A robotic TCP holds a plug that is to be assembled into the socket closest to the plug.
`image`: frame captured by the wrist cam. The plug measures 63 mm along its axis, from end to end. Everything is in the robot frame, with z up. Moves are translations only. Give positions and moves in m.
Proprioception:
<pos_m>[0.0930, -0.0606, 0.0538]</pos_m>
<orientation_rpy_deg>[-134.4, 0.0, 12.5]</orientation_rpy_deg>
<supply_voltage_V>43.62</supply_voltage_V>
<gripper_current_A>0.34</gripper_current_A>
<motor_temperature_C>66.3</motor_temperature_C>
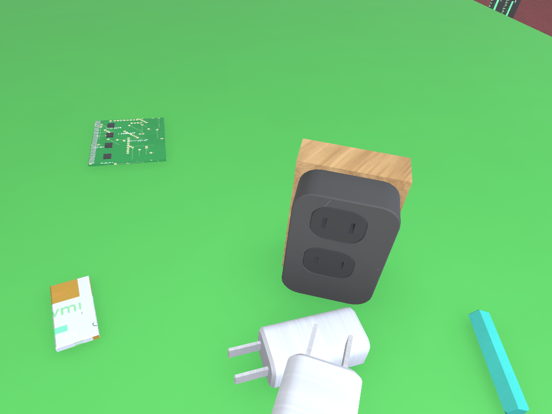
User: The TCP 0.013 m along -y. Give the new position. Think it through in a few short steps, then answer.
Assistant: Now at [0.0930, -0.0606, 0.0538]
Move by [0.0000, -0.0130, 0.0000]
x: 0.0930 + 0.0000 = 0.0930
y: -0.0606 - 0.0130 = -0.0736
z: 0.0538 + 0.0000 = 0.0538
=> [0.0930, -0.0736, 0.0538]
